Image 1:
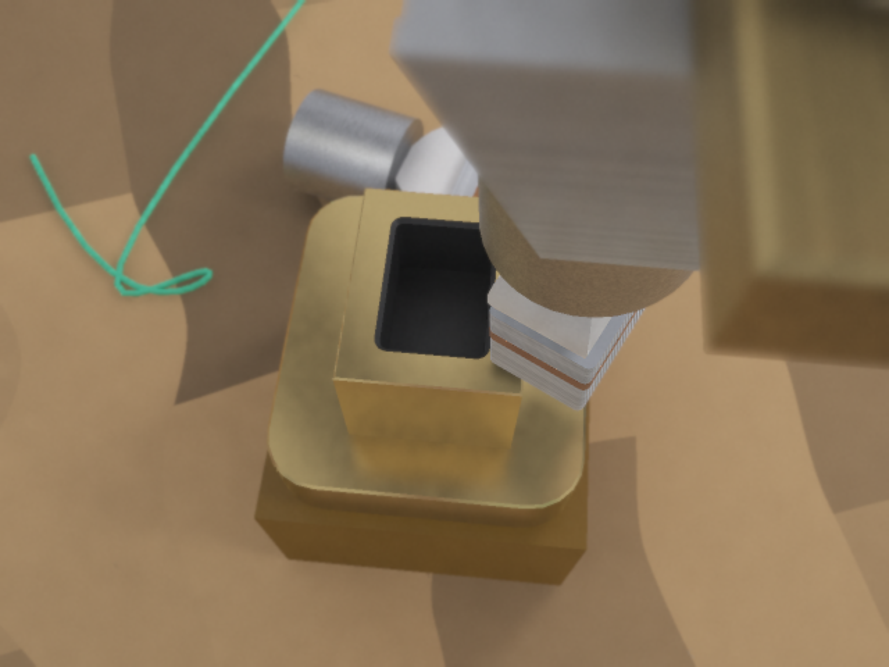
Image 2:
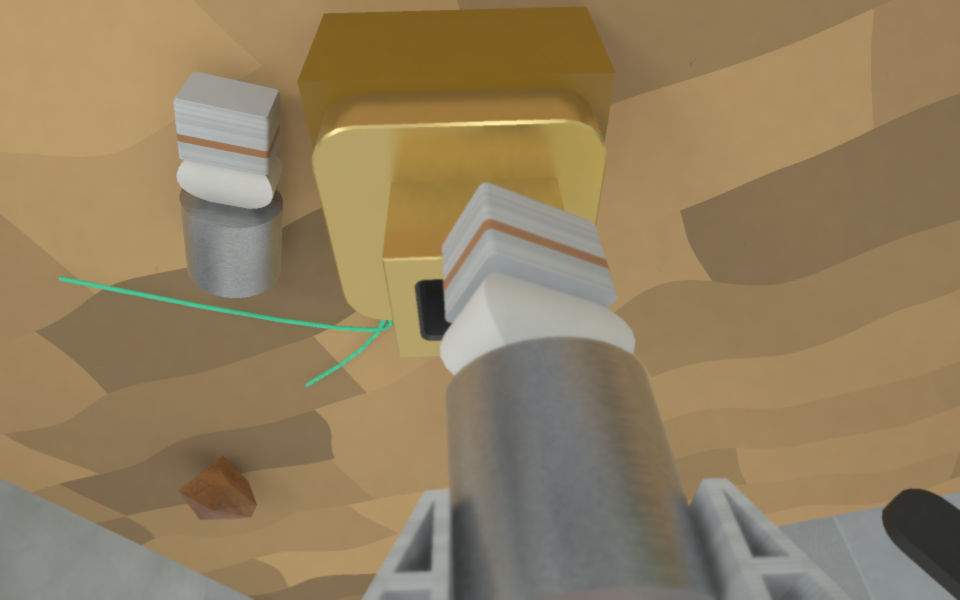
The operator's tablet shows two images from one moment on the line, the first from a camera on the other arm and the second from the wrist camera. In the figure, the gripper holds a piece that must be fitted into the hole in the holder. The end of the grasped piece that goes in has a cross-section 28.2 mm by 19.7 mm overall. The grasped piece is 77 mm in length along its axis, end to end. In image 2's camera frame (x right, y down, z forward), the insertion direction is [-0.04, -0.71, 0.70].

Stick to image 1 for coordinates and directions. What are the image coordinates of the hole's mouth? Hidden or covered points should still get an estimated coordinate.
[438, 284]
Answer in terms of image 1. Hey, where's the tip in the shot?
[570, 329]
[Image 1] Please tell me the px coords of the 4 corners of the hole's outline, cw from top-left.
[396, 220], [494, 228], [484, 355], [378, 345]
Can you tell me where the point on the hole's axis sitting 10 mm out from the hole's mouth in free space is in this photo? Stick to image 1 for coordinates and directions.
[438, 258]
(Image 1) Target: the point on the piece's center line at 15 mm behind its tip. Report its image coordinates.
[578, 293]
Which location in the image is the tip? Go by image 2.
[517, 233]
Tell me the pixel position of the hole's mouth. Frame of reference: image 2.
[479, 310]
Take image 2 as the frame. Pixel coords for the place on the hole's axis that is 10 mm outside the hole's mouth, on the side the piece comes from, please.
[480, 340]
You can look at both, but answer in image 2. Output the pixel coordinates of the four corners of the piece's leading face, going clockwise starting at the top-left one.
[483, 180], [593, 221], [546, 277], [443, 244]
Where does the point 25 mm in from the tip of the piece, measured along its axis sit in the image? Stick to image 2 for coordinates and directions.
[533, 321]
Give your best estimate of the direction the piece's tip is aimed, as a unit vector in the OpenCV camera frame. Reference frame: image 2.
[-0.08, -0.75, 0.66]
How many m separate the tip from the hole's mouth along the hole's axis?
0.0023 m
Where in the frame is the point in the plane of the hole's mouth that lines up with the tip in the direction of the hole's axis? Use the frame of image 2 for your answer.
[516, 226]
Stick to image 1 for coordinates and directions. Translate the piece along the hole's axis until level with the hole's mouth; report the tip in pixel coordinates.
[569, 334]
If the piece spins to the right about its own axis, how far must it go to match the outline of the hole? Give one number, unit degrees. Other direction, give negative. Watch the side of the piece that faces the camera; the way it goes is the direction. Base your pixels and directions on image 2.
-28.1
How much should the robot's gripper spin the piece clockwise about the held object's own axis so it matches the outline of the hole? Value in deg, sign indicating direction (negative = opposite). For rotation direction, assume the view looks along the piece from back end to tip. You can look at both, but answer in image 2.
-28.1
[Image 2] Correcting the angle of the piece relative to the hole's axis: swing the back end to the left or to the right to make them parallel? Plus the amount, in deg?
Left, 2.1°
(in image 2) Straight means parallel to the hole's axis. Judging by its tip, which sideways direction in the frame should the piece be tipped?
Right
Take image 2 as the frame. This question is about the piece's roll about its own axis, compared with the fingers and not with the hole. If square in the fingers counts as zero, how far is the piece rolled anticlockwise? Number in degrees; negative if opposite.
-28.1
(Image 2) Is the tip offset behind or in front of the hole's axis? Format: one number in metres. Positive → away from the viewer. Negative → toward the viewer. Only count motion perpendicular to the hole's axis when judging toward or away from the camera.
-0.0255
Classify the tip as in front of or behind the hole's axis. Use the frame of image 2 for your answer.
In front
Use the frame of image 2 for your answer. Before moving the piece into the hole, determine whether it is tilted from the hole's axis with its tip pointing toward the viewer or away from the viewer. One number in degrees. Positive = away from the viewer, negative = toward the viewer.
-3.2
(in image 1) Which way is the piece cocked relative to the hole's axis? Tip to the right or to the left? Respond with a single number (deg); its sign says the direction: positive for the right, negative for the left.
2.9
